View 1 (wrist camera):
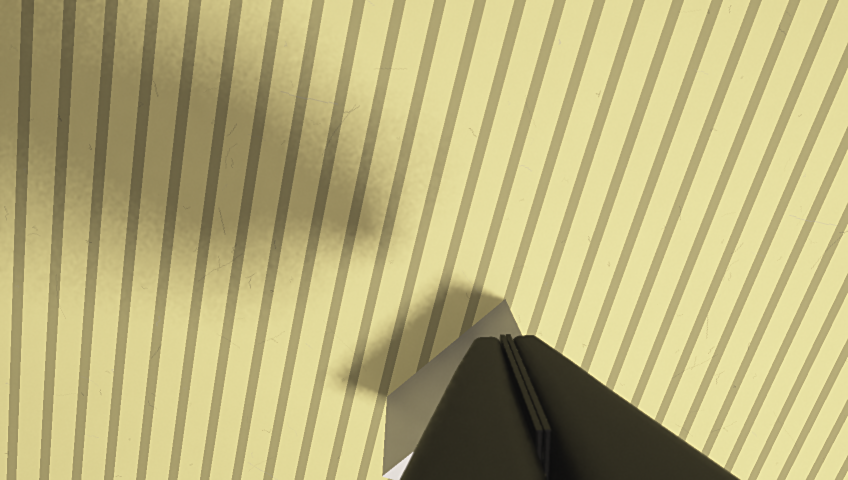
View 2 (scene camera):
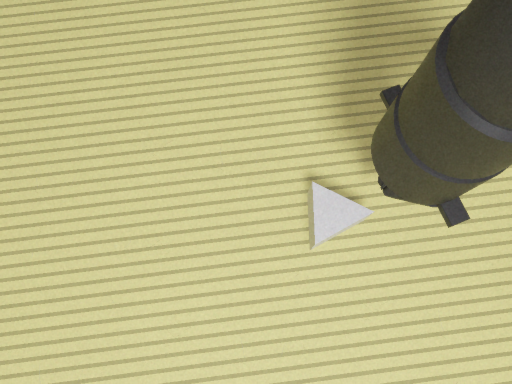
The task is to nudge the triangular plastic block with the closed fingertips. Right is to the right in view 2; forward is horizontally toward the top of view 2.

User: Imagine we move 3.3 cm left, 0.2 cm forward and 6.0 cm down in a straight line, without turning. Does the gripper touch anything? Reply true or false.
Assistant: true
